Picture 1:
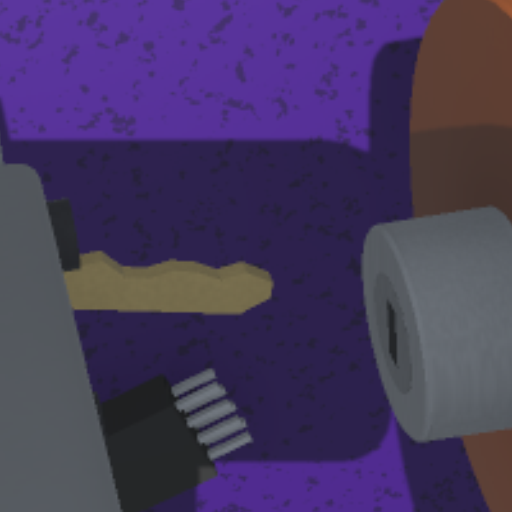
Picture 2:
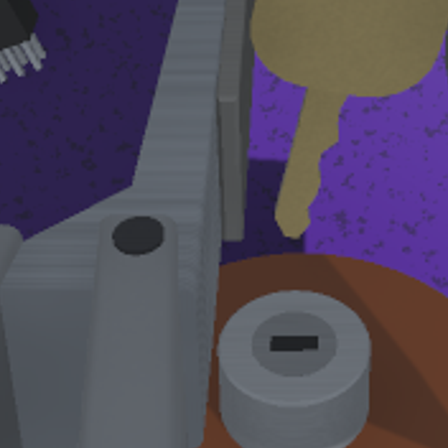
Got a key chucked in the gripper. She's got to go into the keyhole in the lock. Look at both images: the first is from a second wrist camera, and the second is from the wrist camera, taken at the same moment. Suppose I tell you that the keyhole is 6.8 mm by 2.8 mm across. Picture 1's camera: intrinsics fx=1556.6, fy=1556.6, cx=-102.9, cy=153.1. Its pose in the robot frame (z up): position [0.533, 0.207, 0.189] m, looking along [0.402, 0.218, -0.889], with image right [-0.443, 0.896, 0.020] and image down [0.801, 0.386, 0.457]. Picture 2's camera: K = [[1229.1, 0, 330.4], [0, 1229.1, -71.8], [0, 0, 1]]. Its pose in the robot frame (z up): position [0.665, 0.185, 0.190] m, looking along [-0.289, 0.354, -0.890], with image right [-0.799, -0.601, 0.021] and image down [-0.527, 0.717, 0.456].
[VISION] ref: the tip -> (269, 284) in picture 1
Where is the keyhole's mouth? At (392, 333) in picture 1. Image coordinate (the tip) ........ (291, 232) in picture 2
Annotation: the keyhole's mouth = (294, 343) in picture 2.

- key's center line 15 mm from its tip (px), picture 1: (129, 280)
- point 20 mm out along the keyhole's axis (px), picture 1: (191, 364)
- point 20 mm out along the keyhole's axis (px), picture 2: (293, 233)
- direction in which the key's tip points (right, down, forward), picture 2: [-0.22, 0.88, 0.43]
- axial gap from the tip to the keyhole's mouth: 9 mm
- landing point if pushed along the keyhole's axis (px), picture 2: (291, 280)
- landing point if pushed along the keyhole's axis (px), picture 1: (357, 270)

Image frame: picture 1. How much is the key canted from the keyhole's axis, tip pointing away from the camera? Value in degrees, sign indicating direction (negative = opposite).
6.3

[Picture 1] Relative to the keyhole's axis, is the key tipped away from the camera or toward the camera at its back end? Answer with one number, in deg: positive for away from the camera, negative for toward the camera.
-6.3

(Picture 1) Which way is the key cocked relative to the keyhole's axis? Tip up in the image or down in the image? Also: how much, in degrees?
down, 10.6°

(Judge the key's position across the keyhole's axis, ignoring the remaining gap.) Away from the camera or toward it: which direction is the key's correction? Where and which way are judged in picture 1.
Toward the camera.

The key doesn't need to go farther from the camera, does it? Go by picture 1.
No, it doesn't.

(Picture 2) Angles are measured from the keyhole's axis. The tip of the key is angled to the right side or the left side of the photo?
It is angled to the left side.

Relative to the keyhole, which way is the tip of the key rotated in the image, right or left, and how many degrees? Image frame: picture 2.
Left, 12.3 degrees
